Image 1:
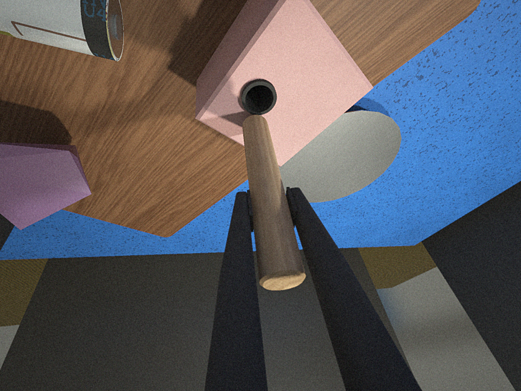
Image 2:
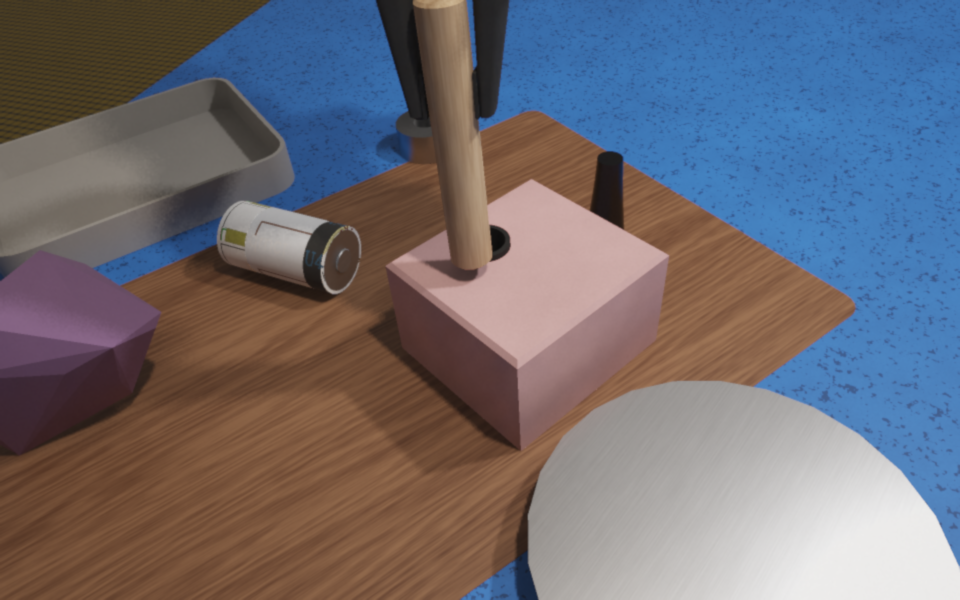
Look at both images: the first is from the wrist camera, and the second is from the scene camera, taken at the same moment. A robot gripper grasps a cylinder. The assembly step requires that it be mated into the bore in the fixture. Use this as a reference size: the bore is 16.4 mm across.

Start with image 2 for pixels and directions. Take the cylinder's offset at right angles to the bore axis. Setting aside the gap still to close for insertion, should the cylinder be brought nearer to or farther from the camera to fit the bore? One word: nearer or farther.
farther

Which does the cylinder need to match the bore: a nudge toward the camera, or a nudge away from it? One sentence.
It needs a nudge away from the camera.

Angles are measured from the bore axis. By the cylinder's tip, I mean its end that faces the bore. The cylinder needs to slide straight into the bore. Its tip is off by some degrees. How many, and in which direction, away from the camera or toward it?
4 degrees, toward the camera.

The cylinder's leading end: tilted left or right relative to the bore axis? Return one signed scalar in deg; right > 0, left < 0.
+1

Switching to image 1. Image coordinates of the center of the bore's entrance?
(259, 99)

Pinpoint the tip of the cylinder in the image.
(255, 125)

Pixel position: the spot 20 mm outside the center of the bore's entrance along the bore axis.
(265, 119)

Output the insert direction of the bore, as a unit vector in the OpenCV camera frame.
[-0.15, -0.79, 0.60]

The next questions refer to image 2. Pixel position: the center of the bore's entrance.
(485, 240)

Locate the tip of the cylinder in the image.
(471, 258)

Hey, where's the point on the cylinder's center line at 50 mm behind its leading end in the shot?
(456, 139)

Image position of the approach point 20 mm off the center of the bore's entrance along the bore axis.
(481, 199)

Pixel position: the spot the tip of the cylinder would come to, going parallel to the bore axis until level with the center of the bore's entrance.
(472, 265)

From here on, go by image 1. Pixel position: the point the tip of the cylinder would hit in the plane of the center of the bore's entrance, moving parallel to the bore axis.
(254, 122)
